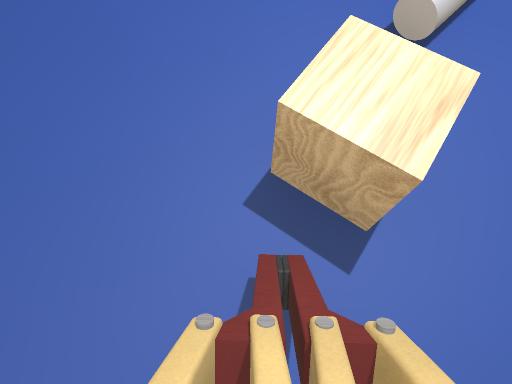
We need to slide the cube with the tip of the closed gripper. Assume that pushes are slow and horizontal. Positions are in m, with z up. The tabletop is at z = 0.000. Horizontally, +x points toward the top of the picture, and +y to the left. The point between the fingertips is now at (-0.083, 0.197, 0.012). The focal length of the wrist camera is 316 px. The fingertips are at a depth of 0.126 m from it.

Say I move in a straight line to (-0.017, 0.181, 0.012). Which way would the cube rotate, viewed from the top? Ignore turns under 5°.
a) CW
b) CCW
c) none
a

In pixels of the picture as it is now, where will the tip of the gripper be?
(308, 133)

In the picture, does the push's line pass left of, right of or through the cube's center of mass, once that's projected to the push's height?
Left of it

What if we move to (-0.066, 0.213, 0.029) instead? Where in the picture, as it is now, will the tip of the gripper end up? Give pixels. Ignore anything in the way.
(239, 218)

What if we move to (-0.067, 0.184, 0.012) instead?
(308, 234)

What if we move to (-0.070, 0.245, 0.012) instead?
(164, 239)

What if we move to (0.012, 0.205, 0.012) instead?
(258, 86)
